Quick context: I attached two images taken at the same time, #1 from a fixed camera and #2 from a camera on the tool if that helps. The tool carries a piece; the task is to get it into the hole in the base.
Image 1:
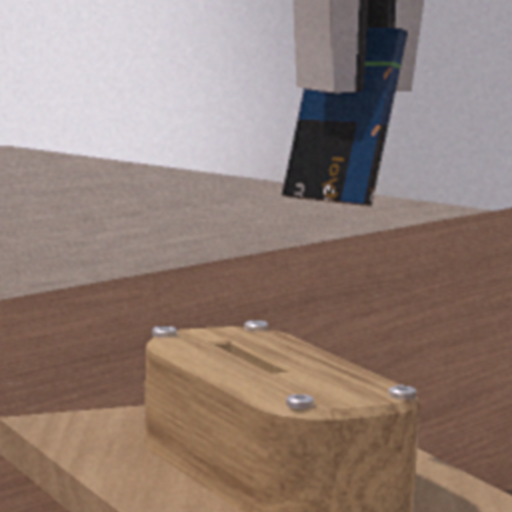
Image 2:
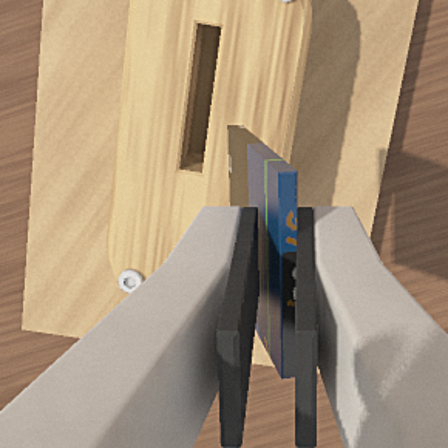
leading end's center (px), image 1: (325, 201)
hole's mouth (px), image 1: (250, 356)
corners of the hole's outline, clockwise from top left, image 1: (211, 342), (230, 341), (292, 371), (272, 372)
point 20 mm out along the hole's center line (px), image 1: (255, 251)
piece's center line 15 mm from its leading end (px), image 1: (341, 120)
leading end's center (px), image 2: (236, 207)
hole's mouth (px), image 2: (199, 100)
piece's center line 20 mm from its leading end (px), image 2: (266, 247)
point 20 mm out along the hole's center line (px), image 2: (184, 127)
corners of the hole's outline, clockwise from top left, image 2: (197, 23), (221, 27), (201, 173), (178, 170)
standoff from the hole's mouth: 0.0302 m
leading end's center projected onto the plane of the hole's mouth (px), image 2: (249, 153)
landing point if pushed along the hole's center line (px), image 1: (317, 362)

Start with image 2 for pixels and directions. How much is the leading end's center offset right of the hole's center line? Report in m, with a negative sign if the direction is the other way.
0.0084

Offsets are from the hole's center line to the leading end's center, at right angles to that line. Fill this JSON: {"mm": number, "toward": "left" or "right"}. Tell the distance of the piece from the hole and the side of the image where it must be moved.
{"mm": 8.4, "toward": "left"}

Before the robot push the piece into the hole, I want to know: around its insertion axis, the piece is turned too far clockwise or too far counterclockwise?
Too far counterclockwise

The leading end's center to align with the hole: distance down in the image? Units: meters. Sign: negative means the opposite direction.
-0.0094

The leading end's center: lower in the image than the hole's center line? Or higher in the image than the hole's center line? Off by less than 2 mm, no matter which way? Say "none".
lower

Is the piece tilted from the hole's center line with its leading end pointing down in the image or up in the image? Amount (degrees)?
down, 4 deg

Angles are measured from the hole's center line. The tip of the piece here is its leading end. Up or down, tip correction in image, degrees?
Up 4°
